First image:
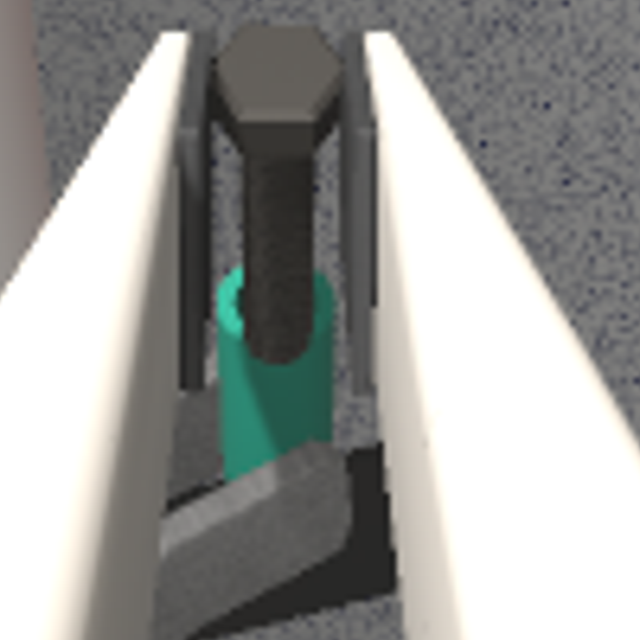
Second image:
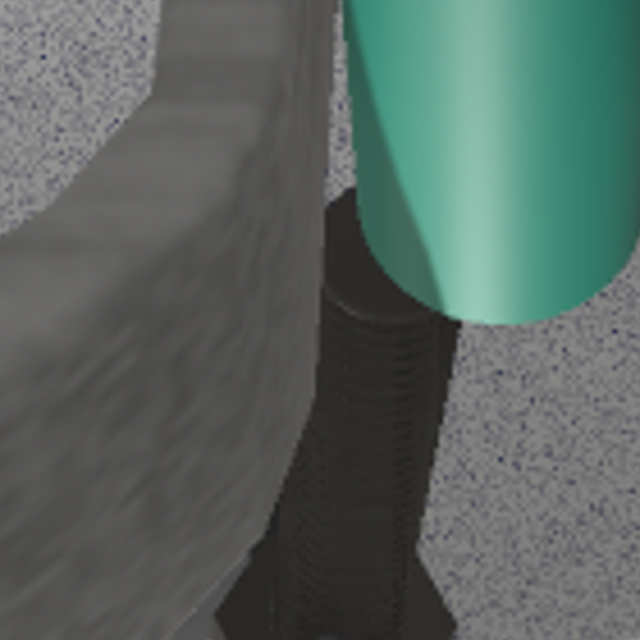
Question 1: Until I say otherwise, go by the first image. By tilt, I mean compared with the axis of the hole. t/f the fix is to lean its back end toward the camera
false

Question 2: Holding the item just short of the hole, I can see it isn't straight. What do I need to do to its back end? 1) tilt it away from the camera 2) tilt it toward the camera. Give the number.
1

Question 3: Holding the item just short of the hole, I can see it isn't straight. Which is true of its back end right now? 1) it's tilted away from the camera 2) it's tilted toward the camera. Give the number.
2

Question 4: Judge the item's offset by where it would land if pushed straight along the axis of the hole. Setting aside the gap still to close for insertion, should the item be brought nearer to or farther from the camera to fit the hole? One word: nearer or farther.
farther

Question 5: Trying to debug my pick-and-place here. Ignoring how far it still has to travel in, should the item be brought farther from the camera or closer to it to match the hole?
Farther

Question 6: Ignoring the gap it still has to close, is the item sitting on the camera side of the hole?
Yes
